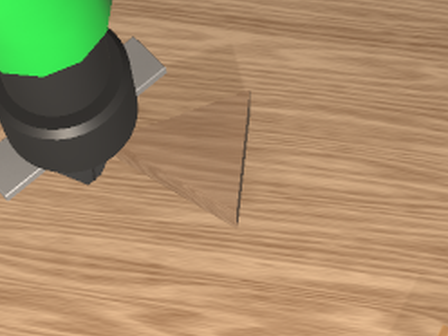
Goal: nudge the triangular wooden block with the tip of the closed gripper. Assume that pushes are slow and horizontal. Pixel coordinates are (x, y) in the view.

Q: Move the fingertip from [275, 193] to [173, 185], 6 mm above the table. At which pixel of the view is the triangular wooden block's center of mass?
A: [200, 155]

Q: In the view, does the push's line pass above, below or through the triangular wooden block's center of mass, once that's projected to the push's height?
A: Below it

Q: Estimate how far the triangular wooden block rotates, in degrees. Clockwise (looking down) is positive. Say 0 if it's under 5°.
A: 54
